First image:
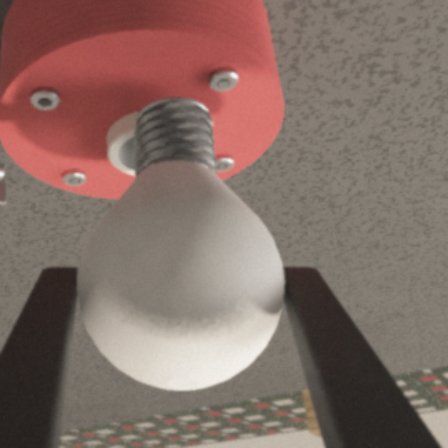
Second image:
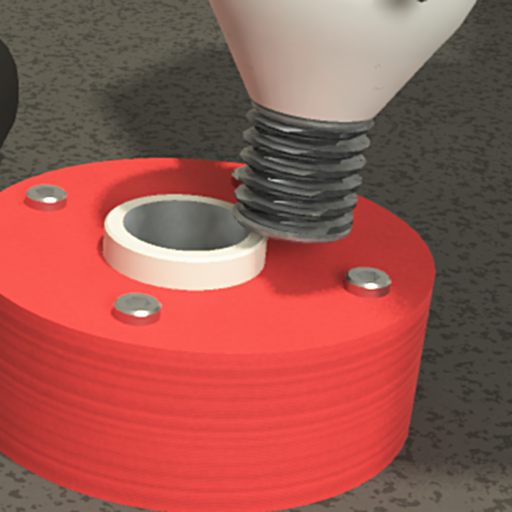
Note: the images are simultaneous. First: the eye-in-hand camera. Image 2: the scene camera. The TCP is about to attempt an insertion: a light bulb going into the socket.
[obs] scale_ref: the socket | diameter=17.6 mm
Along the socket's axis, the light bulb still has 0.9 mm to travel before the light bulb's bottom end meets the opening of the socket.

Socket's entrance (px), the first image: x=155, y=153
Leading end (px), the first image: x=173, y=121
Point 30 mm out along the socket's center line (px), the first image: x=164, y=272
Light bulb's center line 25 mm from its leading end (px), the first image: x=177, y=220
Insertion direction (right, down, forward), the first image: [-0.05, -0.89, 0.46]
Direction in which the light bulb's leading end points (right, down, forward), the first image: [0.00, -0.84, 0.54]
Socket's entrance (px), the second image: x=186, y=224
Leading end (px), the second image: x=290, y=223
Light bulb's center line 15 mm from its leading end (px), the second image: x=310, y=117
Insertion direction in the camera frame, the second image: [-0.04, 0.87, 0.50]
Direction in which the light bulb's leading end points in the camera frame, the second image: [-0.11, 0.89, 0.43]
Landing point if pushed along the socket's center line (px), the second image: x=290, y=229
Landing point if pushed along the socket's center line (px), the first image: x=173, y=117
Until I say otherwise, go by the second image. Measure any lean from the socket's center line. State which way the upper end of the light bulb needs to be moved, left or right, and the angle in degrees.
Left, 3 degrees
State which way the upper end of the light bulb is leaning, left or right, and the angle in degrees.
Right, 3 degrees
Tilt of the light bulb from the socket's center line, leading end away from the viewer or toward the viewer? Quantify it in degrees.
Toward, 4°
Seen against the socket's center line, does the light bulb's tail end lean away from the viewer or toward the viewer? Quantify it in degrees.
Away, 4°
